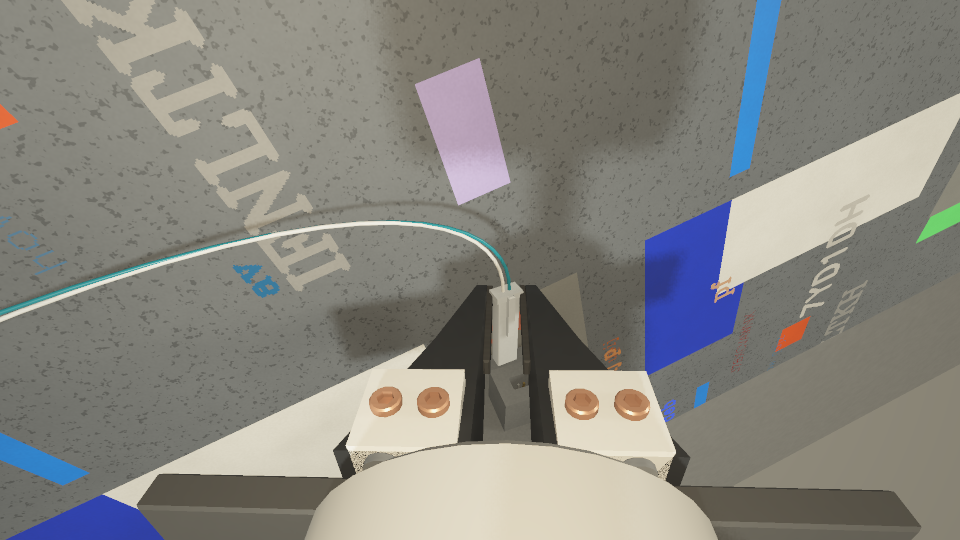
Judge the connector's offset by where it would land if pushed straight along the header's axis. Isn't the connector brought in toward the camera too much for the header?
No
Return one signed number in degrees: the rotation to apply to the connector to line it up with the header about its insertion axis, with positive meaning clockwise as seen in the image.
6.3
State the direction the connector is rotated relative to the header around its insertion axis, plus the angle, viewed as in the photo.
counterclockwise, 6.3°
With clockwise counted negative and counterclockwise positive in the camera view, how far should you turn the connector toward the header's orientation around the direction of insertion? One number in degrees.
-6.3°
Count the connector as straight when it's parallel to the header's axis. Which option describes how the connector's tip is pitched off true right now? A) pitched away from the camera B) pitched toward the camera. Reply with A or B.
B
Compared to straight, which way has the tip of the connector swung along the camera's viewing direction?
Toward the camera
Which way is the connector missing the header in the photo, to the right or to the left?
It's missing it to the left.
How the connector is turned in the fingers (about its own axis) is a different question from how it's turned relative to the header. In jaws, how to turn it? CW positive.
+28.7°
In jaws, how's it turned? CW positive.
-28.7°
